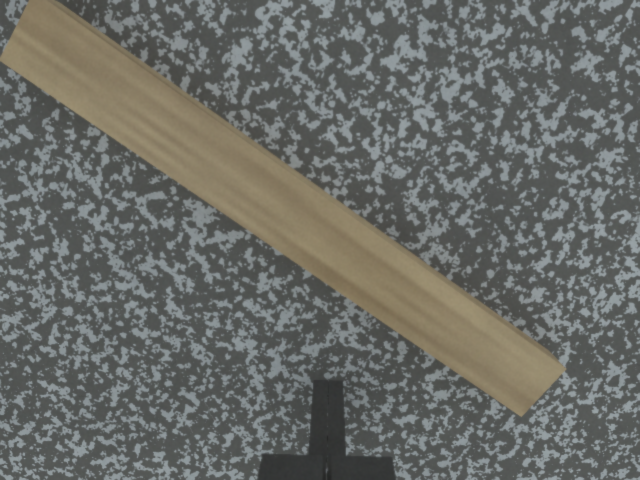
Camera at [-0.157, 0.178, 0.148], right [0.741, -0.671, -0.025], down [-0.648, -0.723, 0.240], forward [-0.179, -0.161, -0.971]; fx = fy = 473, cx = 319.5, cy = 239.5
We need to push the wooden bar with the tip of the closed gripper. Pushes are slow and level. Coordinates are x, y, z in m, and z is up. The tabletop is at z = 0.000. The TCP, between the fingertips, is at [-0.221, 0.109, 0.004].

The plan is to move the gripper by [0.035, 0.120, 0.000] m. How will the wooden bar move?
It slides, and turns clockwise by about 15° (seen from above).

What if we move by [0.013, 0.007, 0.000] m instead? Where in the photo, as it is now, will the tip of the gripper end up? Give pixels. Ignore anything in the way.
[341, 370]
